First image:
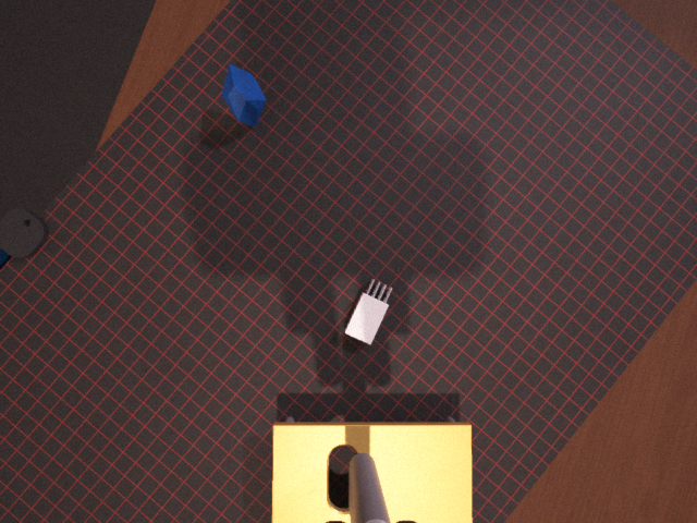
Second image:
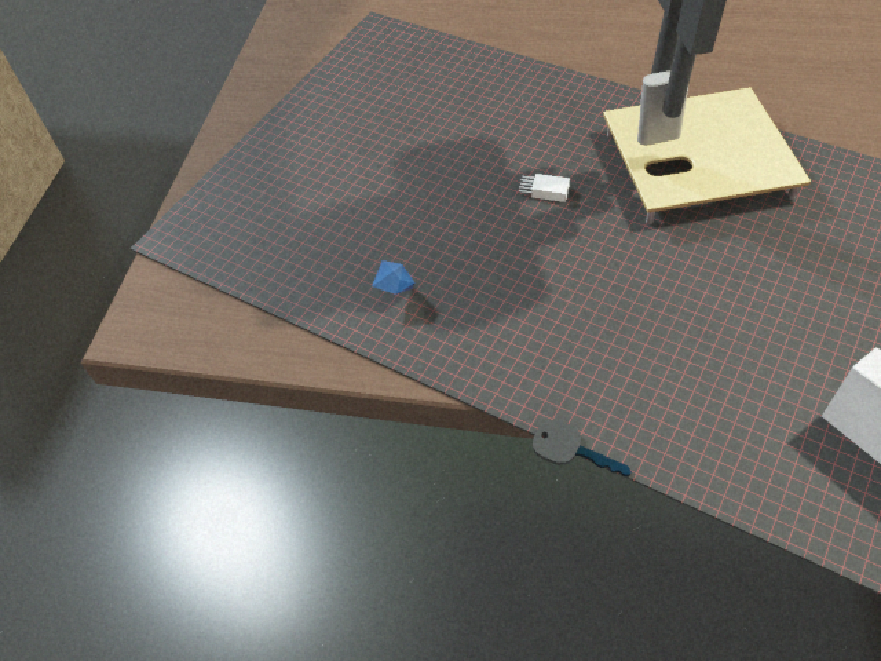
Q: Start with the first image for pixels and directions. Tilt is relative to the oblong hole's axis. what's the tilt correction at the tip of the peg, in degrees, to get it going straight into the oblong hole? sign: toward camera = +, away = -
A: +3°
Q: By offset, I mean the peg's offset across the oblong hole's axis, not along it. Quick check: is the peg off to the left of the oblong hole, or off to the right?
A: It's off to the right.
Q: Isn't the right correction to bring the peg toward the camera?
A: No
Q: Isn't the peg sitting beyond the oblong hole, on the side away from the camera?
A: No
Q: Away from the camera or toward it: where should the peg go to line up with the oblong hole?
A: Away from it
